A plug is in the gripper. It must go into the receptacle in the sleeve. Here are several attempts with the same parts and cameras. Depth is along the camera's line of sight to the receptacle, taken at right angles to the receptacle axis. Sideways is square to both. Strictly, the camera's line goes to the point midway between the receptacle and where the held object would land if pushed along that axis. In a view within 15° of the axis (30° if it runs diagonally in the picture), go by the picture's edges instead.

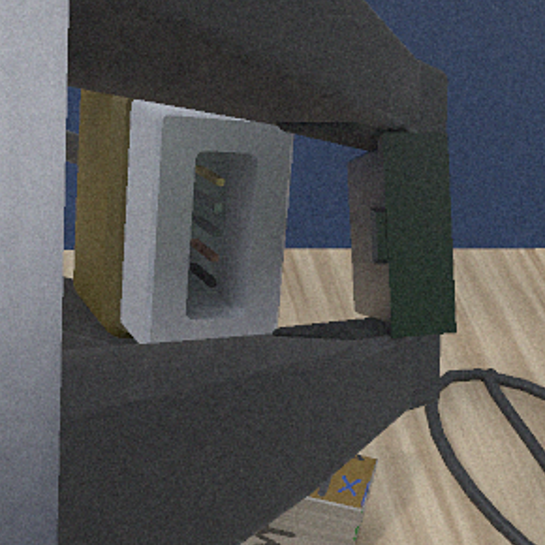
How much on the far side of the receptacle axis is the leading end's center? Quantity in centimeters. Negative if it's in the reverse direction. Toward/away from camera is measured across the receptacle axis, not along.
1.2
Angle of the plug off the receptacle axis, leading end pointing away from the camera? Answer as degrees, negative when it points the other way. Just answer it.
20
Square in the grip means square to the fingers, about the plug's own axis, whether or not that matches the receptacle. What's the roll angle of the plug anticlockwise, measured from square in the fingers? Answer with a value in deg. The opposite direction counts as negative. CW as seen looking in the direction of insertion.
4
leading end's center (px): (375, 236)
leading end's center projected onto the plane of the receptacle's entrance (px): (364, 230)
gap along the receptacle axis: 0.3 cm

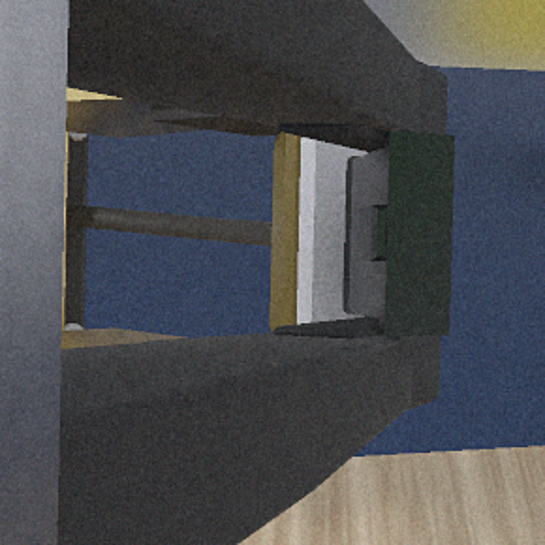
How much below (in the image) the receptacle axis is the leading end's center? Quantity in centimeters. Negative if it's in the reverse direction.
0.0
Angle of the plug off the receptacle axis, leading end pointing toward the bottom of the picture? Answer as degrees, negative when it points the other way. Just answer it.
0
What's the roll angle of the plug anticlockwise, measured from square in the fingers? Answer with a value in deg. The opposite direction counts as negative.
0
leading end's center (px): (375, 236)
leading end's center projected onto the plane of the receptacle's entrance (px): (373, 236)
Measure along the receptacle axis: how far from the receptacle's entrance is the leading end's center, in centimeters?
Hard to tell when looking along the axis: about 0 to 0.6 cm. A look from the side would help.

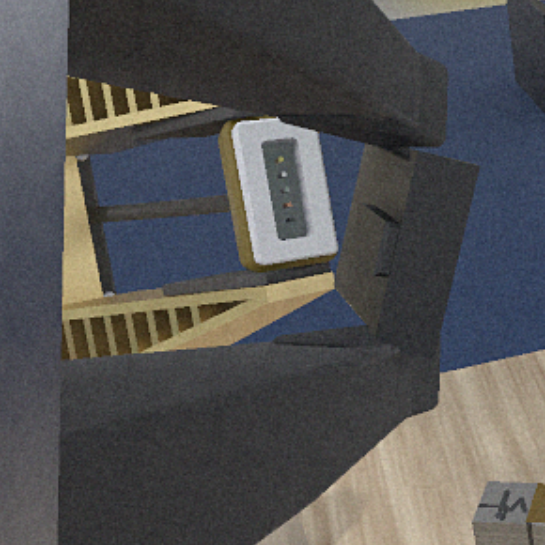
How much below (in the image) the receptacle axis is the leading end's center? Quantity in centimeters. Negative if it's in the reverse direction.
0.6
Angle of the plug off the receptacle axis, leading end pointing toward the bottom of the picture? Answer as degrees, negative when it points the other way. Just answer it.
-11
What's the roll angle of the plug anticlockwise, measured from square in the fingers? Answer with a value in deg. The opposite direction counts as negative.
-9
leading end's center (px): (373, 218)
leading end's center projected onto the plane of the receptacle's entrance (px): (294, 227)
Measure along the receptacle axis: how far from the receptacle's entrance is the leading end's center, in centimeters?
Hard to tell when looking along the axis: about 5.7 to 7.5 cm. A look from the side would help.
